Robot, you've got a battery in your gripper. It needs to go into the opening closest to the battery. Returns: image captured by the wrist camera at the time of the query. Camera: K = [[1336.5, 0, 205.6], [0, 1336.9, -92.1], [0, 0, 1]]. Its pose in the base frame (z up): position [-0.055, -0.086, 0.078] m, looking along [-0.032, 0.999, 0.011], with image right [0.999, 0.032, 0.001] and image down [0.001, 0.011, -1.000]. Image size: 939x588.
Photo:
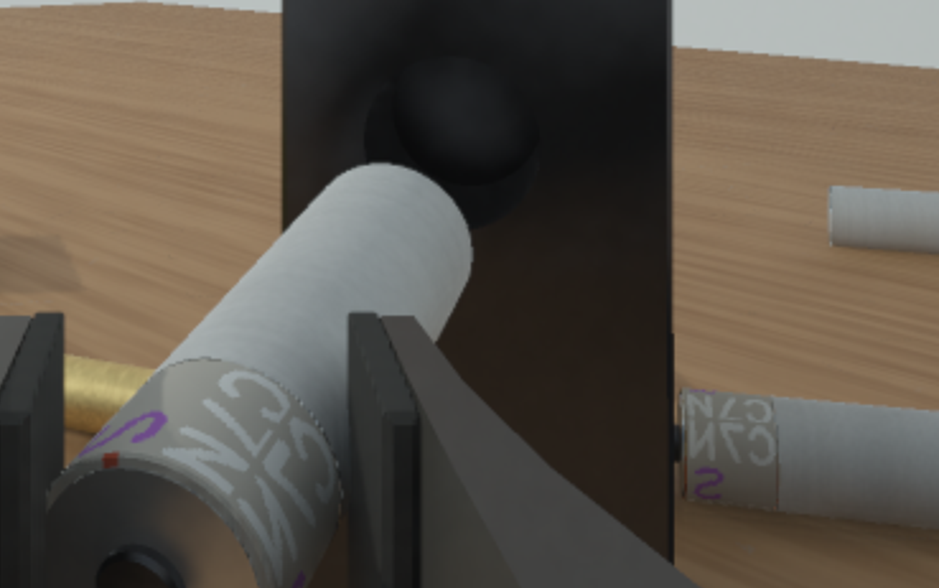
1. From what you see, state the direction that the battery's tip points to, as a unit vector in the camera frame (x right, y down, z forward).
[0.38, -0.13, 0.92]
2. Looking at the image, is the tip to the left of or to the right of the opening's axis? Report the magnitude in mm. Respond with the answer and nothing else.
3.9 mm left
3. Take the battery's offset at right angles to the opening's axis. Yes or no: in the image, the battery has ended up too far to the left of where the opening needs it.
Yes
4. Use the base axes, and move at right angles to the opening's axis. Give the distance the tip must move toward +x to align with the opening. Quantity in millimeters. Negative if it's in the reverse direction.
3.8
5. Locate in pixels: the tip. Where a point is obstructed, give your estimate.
(390, 242)
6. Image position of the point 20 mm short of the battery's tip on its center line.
(320, 341)
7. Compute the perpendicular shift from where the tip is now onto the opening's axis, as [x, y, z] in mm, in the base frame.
[3.8, -0.9, 6.1]
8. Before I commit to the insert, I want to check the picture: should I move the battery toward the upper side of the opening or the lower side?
Move it toward the upper side in the picture.
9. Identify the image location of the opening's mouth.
(450, 143)
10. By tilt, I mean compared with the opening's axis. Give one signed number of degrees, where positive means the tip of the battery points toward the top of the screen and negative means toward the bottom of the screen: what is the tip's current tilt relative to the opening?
8
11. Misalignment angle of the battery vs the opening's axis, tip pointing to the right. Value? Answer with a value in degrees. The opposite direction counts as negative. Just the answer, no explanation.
8
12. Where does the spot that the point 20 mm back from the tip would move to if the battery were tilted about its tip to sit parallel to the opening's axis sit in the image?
(355, 306)
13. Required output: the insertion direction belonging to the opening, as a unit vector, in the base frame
[0.23, 0.97, 0.00]
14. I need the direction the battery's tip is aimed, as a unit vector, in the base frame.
[0.35, 0.93, 0.14]
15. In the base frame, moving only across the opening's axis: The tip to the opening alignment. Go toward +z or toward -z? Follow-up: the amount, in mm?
6.1 mm +z
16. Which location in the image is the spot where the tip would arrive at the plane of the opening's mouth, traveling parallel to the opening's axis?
(411, 204)
